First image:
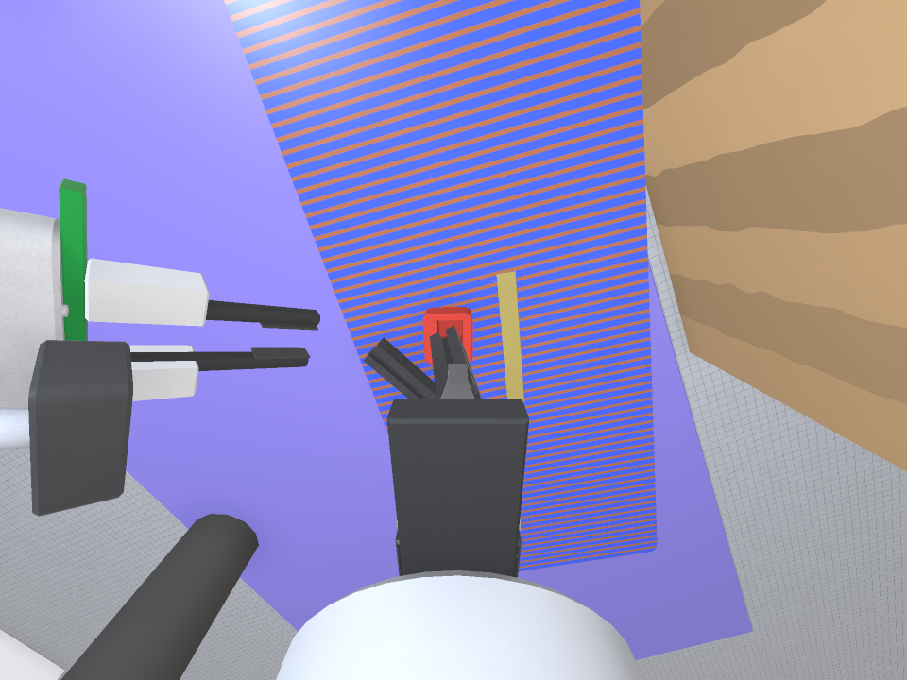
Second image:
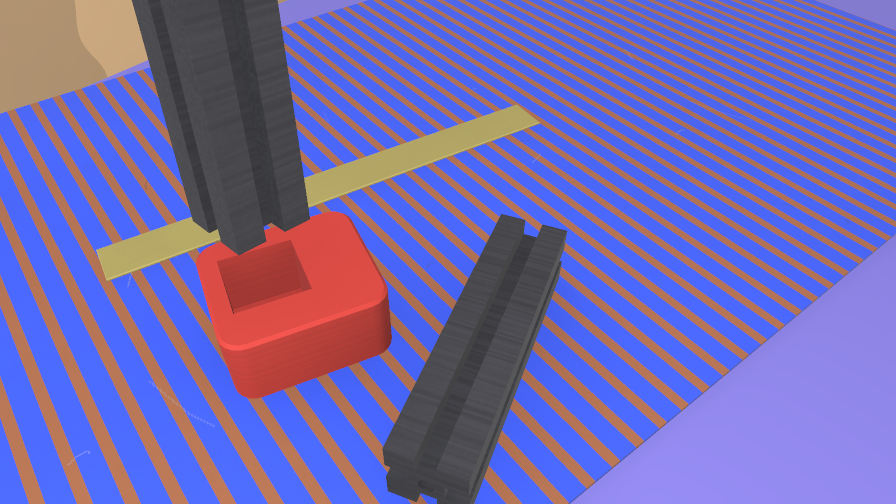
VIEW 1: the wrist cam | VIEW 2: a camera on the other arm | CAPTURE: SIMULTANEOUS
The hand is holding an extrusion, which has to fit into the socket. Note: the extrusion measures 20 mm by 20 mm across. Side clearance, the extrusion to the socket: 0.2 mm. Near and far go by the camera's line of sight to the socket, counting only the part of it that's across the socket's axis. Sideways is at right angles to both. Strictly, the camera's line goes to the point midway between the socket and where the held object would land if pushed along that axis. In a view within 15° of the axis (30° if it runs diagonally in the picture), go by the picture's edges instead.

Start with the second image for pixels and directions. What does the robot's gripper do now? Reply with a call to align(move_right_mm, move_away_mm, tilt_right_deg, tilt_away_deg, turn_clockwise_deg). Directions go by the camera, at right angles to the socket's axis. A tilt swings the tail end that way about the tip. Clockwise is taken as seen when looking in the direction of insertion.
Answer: align(-0.7, 1.9, -2, -7, 22)
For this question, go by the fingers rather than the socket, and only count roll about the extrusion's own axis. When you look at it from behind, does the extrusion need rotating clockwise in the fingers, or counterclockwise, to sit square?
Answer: clockwise
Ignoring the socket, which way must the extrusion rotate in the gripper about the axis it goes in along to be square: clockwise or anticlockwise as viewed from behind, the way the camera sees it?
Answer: clockwise
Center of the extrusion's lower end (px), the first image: [447, 342]
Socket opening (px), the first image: [450, 332]
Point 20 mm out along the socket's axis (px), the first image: [449, 341]
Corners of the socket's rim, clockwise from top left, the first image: [437, 320], [462, 320], [463, 344], [438, 344]
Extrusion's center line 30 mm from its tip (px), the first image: [451, 360]
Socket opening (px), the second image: [263, 274]
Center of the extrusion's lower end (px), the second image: [251, 220]
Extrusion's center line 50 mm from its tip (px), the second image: [207, 11]
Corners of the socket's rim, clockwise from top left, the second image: [216, 261], [290, 239], [312, 288], [233, 313]
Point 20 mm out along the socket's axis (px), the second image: [248, 218]
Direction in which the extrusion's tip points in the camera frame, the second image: [0.00, 0.80, 0.60]
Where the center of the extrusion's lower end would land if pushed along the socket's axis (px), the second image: [267, 278]
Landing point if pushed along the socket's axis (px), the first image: [447, 333]
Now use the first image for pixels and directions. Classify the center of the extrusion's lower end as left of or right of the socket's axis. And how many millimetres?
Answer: Left, 1.8 mm
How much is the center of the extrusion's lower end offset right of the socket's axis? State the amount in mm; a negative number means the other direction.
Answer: -1.8
